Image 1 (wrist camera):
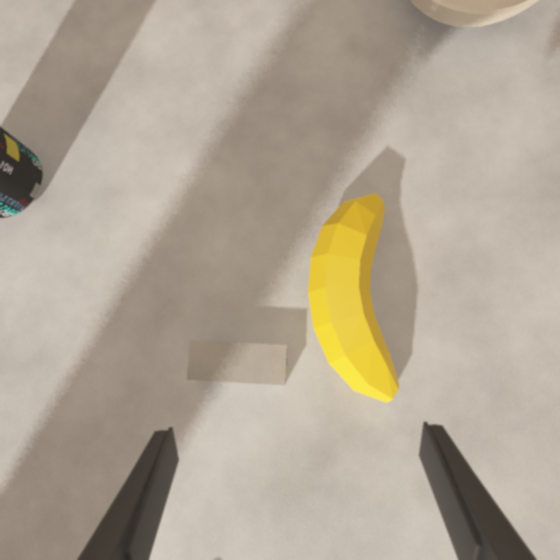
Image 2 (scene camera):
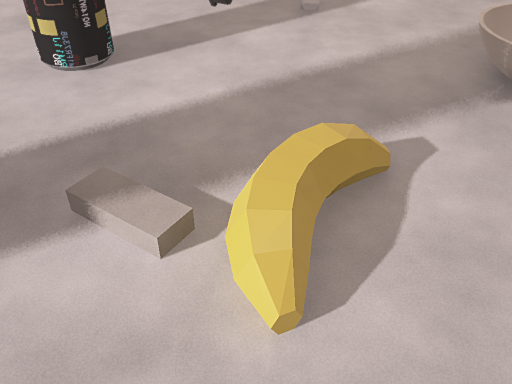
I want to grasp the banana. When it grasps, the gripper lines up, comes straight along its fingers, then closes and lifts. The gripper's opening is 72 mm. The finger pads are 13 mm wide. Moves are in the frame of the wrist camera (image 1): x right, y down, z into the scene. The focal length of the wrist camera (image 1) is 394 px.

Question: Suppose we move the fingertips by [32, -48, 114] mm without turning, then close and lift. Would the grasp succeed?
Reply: Yes

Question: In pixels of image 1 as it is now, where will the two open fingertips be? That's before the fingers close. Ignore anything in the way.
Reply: [282, 281] and [406, 277]

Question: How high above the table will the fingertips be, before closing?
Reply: 13 mm

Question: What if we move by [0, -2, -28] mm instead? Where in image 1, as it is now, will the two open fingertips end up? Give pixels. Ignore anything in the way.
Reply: [144, 482] and [465, 477]

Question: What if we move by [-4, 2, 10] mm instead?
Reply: [172, 436] and [396, 432]

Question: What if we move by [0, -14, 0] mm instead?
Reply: [176, 395] and [420, 390]

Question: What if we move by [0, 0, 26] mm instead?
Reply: [195, 413] and [394, 409]

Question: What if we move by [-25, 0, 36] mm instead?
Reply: [137, 405] and [322, 400]

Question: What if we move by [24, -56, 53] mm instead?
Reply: [263, 263] and [431, 257]
